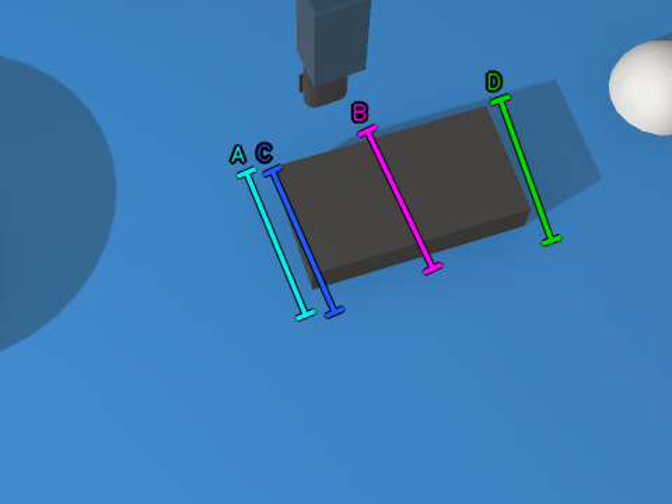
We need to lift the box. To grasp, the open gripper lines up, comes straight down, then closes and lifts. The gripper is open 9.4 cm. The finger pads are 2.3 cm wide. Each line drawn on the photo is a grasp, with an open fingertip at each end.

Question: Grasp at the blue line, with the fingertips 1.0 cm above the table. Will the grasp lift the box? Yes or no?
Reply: Yes
